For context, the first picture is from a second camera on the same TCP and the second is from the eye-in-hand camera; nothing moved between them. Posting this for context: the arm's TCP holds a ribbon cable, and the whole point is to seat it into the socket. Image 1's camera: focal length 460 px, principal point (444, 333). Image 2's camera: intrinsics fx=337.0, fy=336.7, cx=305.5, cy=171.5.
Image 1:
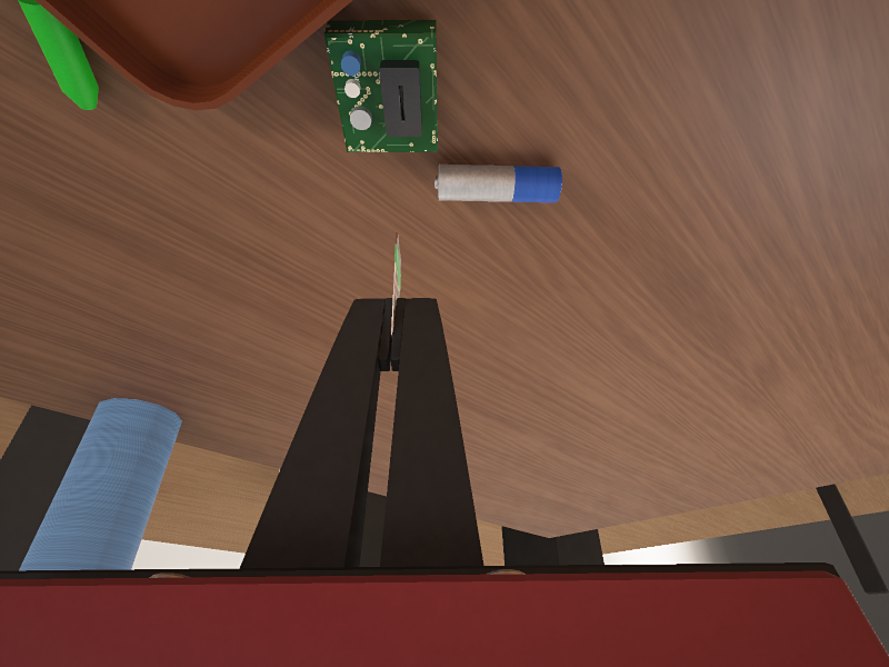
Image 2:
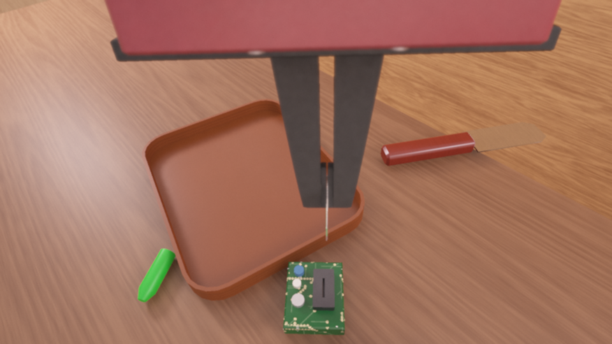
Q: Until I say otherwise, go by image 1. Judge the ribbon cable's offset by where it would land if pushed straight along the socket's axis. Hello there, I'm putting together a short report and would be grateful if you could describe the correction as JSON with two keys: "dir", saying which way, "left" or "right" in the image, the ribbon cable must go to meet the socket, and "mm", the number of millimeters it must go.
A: {"dir": "left", "mm": 2}
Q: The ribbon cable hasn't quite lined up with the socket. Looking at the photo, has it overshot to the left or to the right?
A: It has overshot to the right.
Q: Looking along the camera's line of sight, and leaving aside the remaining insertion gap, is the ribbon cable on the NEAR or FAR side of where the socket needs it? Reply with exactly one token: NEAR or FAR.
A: FAR
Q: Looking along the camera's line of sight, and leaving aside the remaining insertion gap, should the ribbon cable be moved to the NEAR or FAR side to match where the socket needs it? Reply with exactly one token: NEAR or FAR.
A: NEAR
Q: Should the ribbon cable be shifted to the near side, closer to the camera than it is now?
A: Yes
